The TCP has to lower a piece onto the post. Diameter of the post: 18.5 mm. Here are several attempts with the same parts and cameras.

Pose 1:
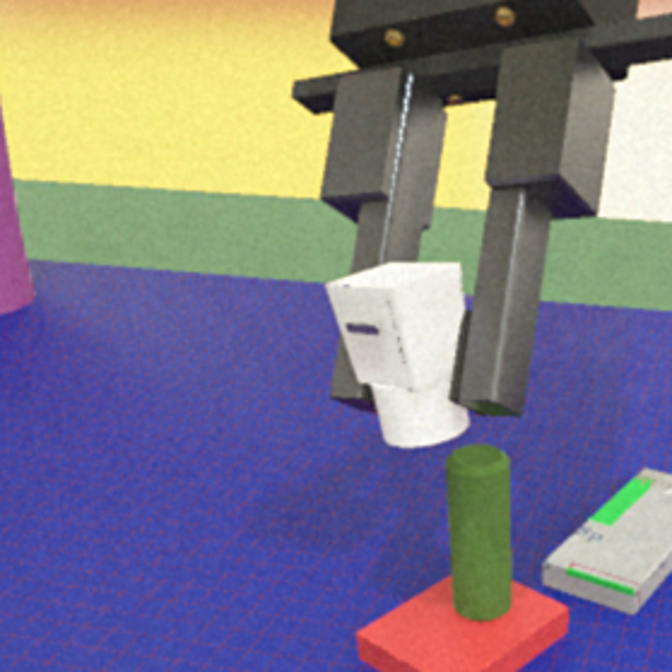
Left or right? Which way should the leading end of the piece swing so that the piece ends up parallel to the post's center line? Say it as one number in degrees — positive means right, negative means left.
-8
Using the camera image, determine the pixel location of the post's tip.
(477,455)
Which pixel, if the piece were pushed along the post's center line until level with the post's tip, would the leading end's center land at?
(430,476)

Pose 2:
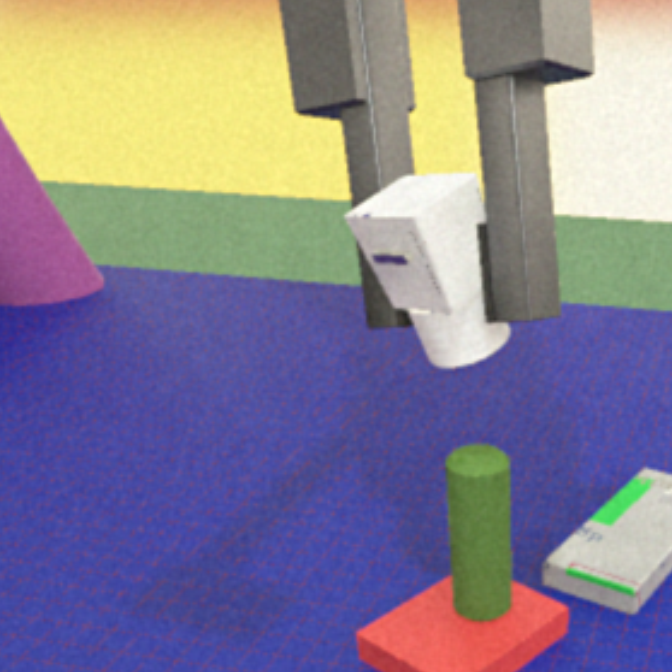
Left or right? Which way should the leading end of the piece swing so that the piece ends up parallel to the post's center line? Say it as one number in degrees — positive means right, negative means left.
-18
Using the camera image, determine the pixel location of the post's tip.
(477,455)
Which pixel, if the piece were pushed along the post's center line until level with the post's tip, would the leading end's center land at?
(473,457)

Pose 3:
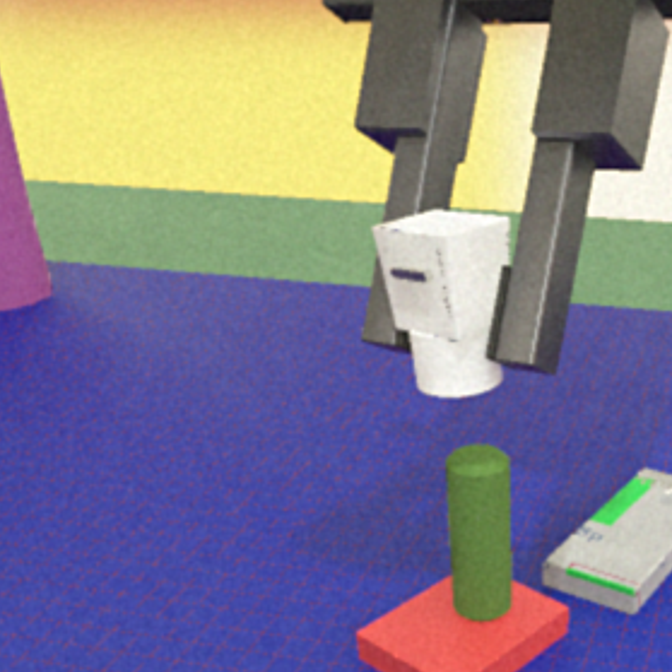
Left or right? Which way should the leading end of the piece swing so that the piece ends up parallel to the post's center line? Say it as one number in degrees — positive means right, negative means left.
-4
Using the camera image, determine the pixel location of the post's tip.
(477,455)
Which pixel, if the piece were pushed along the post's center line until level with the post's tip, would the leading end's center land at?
(463,462)

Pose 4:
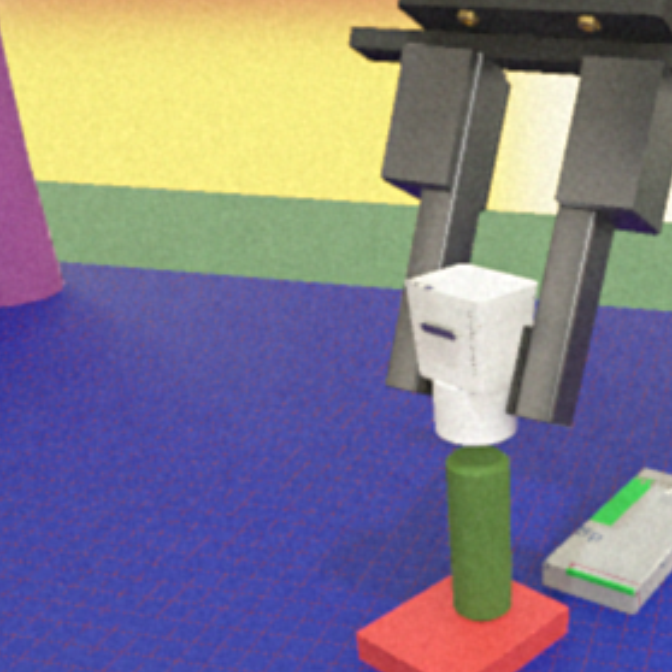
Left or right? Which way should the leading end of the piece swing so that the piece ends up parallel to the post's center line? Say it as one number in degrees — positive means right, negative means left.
0
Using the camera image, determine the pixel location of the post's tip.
(477,455)
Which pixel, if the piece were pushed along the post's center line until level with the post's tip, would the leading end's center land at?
(477,455)

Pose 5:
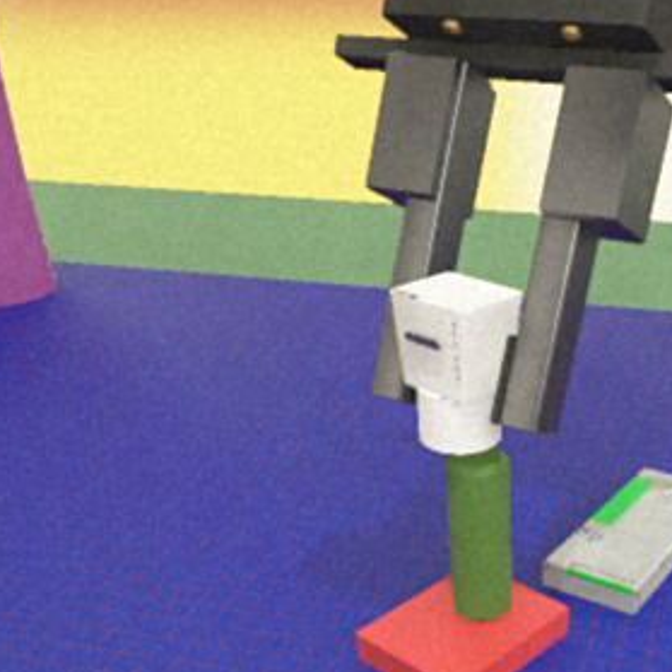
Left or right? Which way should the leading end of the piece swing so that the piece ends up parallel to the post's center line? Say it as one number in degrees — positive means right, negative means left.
+1
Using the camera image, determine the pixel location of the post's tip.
(477,455)
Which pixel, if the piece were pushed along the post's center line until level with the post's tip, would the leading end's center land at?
(461,456)

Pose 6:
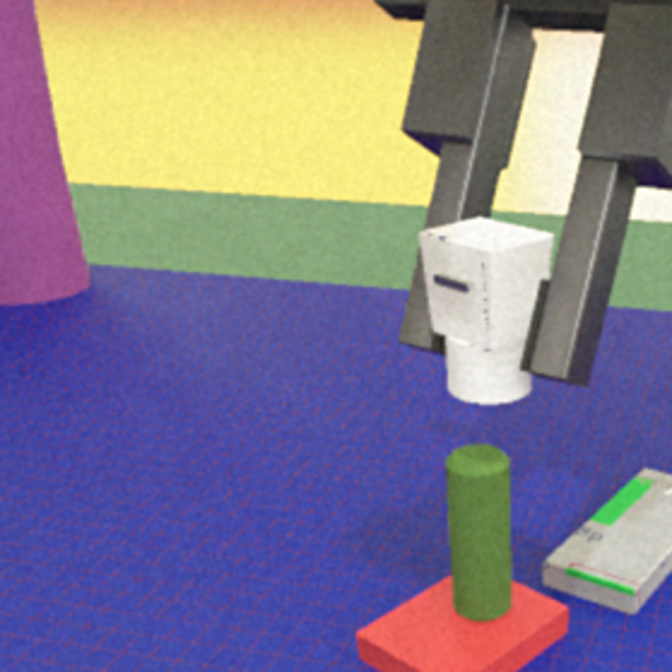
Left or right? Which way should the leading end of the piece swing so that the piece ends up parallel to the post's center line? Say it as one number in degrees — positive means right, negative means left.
0
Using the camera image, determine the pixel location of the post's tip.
(477,455)
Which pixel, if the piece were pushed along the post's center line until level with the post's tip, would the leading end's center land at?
(491,456)
